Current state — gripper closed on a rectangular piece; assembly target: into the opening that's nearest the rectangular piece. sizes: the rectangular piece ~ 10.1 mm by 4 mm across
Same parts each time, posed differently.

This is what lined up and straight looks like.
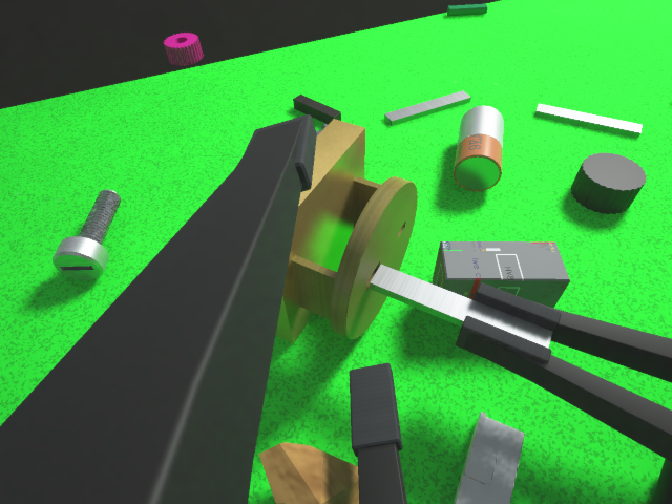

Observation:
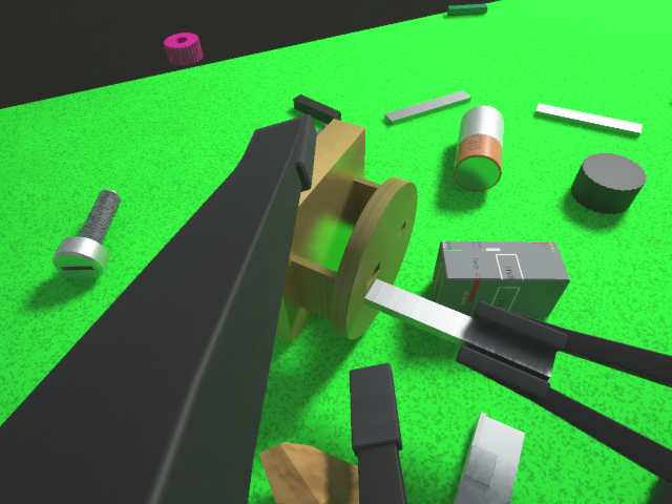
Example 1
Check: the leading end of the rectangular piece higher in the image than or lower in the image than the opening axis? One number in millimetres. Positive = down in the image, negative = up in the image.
6
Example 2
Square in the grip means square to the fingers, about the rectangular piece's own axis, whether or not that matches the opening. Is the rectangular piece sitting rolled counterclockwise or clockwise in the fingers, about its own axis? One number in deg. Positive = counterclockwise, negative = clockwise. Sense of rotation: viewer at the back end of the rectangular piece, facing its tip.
-30.4
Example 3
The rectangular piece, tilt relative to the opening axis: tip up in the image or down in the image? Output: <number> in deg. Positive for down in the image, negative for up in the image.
0.0
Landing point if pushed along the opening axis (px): [363, 288]
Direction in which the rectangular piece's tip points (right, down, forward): [-0.88, -0.35, 0.34]

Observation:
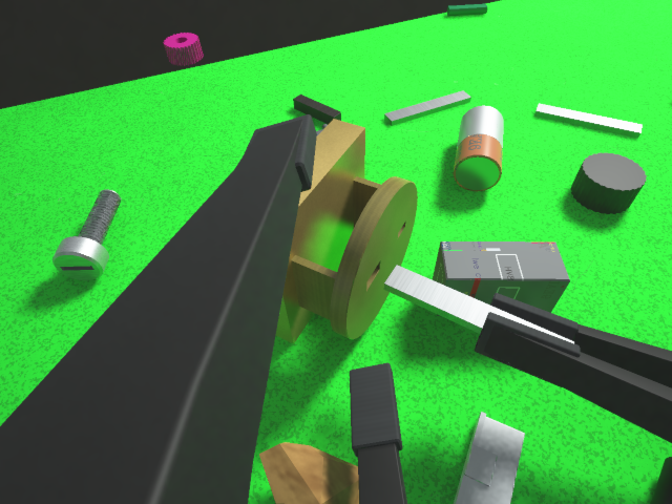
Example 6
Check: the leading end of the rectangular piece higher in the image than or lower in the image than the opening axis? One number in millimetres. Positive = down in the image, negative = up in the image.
-2
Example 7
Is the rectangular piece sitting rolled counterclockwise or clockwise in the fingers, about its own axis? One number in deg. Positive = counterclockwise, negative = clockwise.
27.6
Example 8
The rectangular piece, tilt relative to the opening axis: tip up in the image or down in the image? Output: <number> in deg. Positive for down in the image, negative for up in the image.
-2.3
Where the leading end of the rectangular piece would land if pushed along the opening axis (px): [373, 270]
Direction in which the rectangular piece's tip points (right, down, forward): [-0.85, -0.38, 0.36]

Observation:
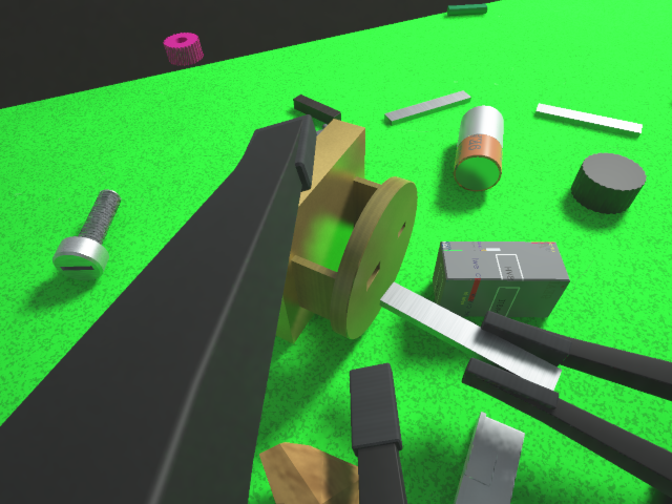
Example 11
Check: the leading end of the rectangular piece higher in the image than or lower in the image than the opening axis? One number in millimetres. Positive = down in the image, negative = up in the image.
5
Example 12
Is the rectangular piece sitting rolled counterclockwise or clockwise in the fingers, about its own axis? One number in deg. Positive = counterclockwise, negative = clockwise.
-9.1
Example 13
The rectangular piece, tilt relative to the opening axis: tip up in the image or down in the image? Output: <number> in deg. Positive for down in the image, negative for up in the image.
-5.5
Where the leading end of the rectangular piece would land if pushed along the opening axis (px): [370, 286]
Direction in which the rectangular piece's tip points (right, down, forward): [-0.81, -0.42, 0.40]

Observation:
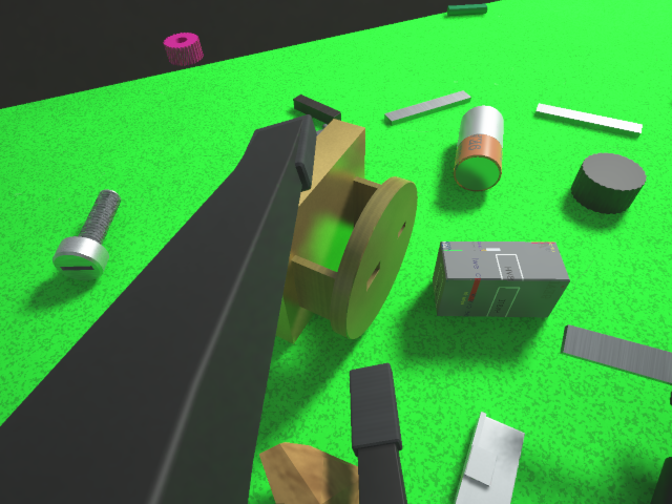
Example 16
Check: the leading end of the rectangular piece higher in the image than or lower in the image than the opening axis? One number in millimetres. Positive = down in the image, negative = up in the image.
-4
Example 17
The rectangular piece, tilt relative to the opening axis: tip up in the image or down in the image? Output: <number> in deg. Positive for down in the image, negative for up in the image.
6.7
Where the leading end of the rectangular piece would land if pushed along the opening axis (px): [382, 267]
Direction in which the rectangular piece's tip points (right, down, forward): [-0.94, -0.25, 0.25]

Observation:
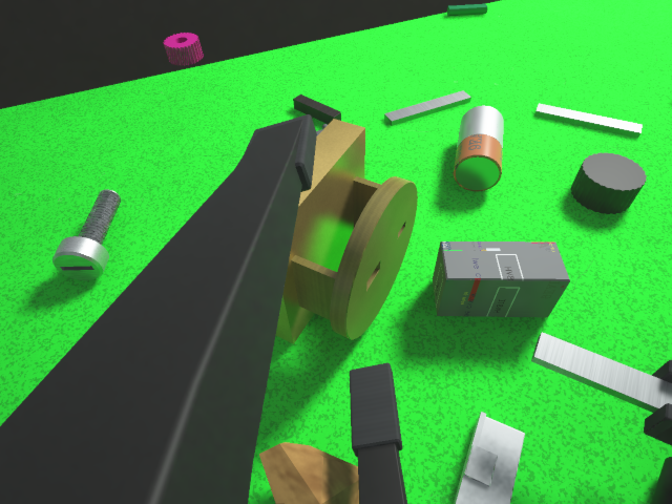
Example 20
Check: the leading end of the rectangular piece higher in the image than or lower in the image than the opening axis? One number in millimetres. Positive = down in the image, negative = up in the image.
2
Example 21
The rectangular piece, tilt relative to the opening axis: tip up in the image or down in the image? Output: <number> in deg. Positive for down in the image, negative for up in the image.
0.0
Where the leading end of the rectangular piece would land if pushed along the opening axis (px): [372, 279]
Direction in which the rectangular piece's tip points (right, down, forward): [-0.88, -0.35, 0.34]

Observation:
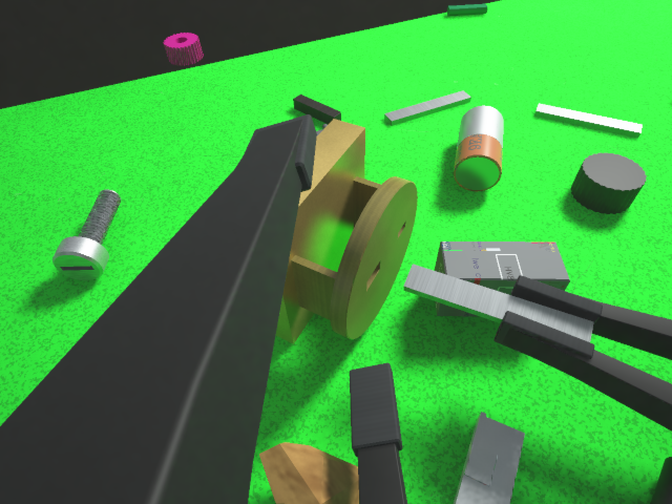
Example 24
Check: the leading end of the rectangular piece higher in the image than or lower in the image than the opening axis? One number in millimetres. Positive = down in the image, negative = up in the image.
-4
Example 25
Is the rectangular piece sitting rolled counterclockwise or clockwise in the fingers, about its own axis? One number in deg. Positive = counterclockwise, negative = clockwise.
11.4
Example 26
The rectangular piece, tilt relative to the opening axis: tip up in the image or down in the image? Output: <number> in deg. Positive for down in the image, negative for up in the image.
3.3
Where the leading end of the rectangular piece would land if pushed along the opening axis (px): [378, 265]
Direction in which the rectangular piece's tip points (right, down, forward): [-0.91, -0.30, 0.30]

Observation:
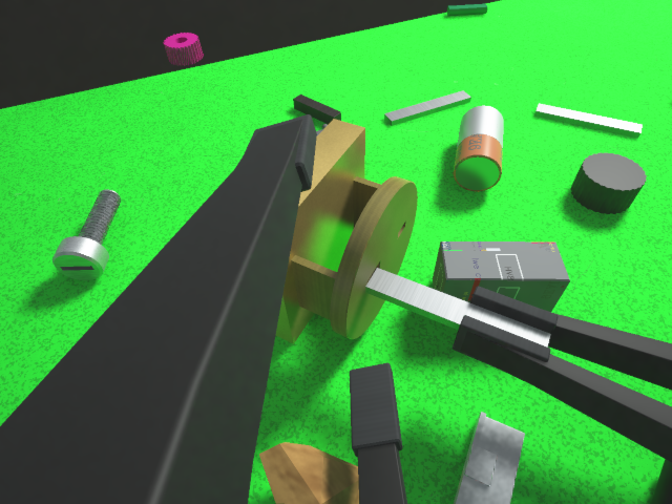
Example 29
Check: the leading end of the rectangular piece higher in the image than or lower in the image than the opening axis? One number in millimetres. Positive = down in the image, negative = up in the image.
2
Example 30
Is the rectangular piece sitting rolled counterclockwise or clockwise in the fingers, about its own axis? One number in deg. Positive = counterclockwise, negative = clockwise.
10.3
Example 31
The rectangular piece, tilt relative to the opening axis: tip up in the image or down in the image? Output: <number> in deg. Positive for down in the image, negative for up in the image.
0.7
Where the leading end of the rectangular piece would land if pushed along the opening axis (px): [371, 279]
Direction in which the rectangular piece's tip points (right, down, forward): [-0.88, -0.33, 0.35]
